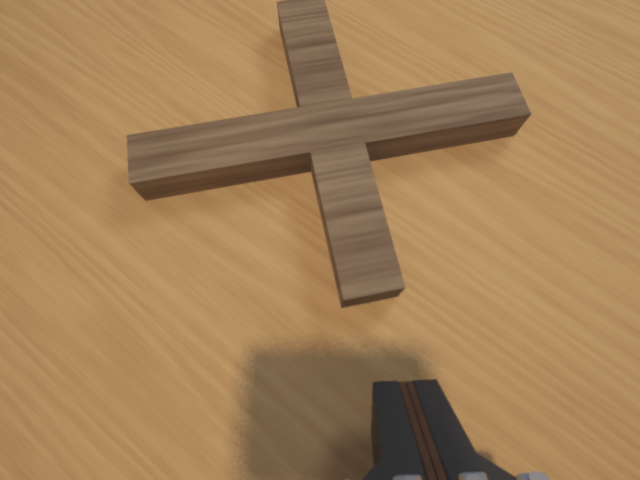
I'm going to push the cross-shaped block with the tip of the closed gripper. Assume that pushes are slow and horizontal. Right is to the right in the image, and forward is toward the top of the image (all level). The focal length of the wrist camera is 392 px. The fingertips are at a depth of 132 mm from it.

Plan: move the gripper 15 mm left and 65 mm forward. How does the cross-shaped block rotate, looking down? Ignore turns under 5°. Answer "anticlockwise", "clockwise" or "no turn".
no turn

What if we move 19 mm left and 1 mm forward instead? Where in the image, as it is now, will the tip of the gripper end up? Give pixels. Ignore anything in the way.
(345, 404)

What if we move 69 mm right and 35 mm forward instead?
(582, 303)
